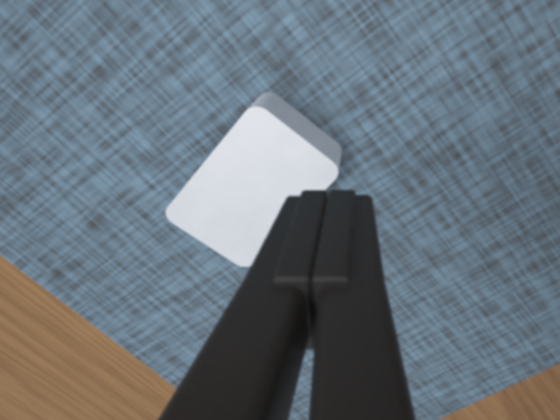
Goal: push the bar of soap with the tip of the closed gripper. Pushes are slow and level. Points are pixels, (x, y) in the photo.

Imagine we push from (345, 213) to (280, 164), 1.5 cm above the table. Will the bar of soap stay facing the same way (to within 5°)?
No.
